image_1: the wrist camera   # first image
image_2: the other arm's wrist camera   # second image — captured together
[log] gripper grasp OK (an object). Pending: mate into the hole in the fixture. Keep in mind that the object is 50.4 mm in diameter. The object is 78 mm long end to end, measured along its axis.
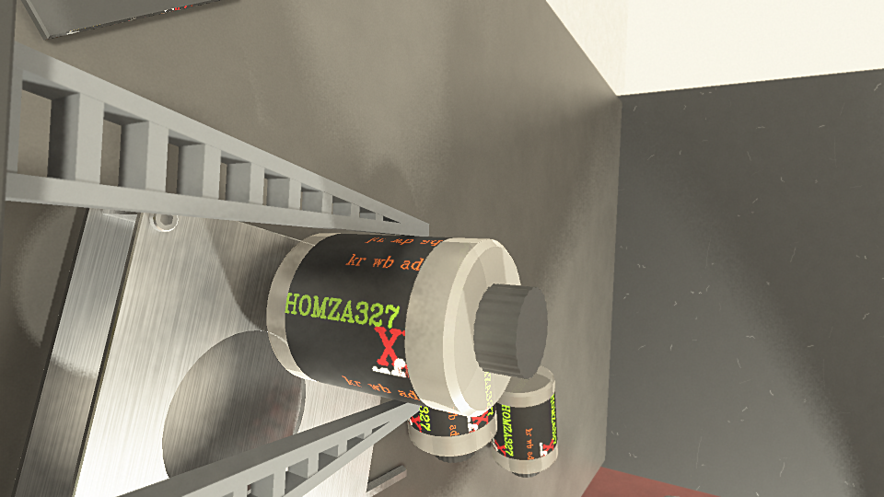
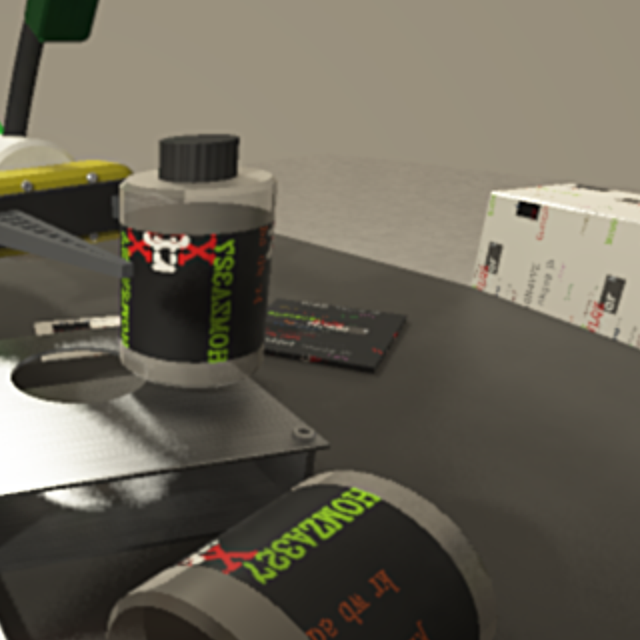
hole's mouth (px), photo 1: [244, 415]
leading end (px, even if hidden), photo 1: [319, 304]
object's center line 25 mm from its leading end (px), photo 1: [377, 312]
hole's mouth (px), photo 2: [78, 373]
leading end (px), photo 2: [189, 360]
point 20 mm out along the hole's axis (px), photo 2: [76, 324]
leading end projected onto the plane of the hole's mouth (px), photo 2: [188, 378]
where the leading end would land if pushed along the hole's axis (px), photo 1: [305, 302]
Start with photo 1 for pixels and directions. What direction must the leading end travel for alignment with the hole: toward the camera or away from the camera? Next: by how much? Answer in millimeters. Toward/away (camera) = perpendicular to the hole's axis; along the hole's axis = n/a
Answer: toward, 12.7 mm
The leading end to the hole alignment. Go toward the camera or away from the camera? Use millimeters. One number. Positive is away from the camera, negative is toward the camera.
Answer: -12.7
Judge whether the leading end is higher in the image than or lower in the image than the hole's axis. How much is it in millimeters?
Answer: higher, 39.6 mm
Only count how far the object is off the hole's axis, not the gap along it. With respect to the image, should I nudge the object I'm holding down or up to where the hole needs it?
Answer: down
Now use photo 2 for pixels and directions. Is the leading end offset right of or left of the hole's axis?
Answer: right
